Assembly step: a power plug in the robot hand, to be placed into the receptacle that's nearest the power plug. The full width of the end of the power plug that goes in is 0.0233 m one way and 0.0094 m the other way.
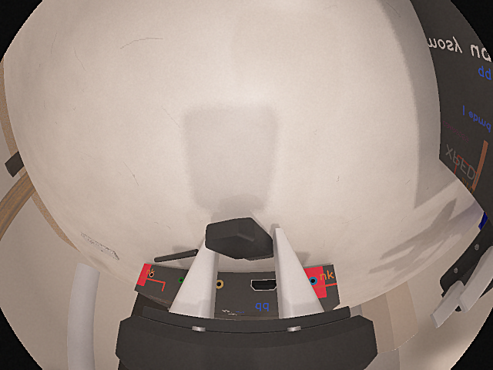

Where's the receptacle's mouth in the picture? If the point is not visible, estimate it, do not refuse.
[264, 284]
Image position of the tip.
[260, 252]
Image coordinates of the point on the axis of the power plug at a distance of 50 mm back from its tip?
[222, 230]
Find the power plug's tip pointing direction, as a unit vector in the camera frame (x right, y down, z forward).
[0.40, 0.52, 0.75]
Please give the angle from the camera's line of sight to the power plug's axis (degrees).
22°
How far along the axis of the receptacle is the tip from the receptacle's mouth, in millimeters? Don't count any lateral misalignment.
Hard to tell from this far: probably 48 to 65 mm. A closer look would settle it.
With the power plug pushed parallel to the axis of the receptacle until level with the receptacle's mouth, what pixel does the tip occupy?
[268, 277]
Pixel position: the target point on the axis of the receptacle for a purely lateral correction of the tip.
[254, 262]
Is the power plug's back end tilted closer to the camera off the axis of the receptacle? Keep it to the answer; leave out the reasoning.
Yes
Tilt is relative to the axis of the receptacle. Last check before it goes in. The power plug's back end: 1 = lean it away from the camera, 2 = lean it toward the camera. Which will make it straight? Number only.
1
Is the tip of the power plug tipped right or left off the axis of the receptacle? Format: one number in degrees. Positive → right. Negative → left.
15
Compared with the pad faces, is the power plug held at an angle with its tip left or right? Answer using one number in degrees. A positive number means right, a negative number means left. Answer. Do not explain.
23
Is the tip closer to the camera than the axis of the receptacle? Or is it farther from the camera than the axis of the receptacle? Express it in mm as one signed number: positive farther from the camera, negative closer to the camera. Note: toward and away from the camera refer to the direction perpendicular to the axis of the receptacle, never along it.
5
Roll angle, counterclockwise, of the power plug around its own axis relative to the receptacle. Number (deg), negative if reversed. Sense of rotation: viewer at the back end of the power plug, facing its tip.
2
